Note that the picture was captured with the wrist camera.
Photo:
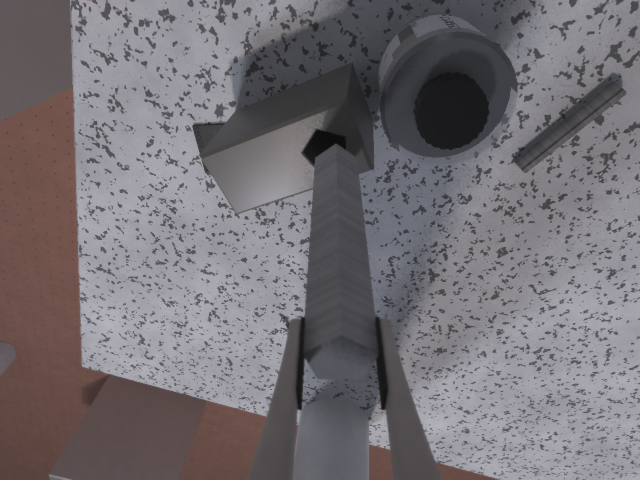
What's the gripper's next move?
Tilt the held piece's tail end 5° left, pivoting on its tip. Twist it 23° counterclockwise, as seen from its tail end. Move the held piece 5.1 mm left. Then push it straight in.
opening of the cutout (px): (326, 151)
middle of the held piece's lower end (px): (335, 163)
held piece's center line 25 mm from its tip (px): (336, 193)
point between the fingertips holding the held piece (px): (340, 327)
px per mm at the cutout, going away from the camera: 2.0
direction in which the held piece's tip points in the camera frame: [0.00, -0.61, 0.79]
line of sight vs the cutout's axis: 24°
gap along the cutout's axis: 10.1 mm
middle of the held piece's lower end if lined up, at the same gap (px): (324, 161)
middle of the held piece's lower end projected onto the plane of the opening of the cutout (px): (337, 154)
